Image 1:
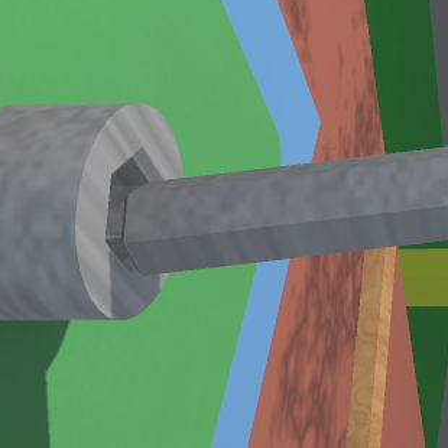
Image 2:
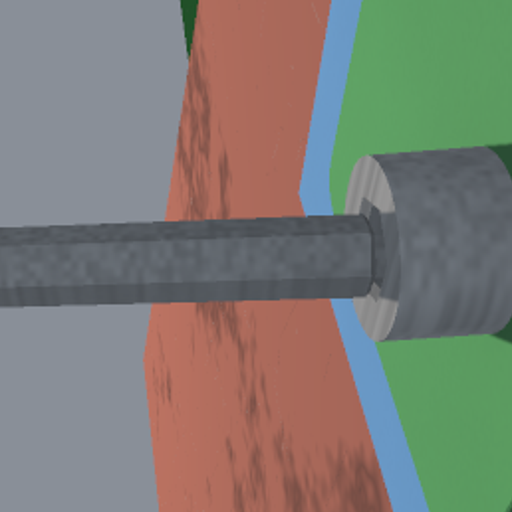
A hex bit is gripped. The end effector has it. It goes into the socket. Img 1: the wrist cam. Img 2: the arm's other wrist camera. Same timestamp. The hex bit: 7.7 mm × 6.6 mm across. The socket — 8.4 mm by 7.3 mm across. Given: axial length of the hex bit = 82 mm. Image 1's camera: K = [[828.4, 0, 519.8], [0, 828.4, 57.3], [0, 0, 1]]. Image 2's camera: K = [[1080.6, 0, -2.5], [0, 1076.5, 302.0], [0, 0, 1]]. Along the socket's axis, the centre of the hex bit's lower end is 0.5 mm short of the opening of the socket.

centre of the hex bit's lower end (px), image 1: (140, 228)
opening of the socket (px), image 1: (136, 209)
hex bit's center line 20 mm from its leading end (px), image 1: (385, 199)
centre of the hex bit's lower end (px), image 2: (369, 255)
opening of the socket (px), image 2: (369, 248)
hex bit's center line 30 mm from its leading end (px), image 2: (41, 266)
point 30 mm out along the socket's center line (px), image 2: (45, 272)
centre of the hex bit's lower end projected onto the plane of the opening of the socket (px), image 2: (374, 255)
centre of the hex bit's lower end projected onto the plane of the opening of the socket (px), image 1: (134, 228)
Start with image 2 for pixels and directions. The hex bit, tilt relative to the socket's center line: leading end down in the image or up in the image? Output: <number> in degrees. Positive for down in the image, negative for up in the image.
2
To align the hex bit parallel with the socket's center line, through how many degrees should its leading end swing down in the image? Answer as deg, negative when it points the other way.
-2
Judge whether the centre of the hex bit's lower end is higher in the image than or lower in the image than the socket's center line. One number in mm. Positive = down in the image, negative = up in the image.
1
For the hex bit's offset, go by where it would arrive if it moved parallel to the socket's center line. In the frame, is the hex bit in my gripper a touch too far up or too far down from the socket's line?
down
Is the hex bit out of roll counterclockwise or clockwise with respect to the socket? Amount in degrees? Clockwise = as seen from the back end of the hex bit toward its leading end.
clockwise, 12°
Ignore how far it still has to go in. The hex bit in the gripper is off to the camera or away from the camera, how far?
To the camera, 1 mm.
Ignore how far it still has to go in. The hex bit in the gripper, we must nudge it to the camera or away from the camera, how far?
Away from the camera, 1 mm.
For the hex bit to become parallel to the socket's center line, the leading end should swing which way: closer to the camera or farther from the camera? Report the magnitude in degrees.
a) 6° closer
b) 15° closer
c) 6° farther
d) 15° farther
c
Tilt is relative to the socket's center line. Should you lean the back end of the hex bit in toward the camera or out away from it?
toward
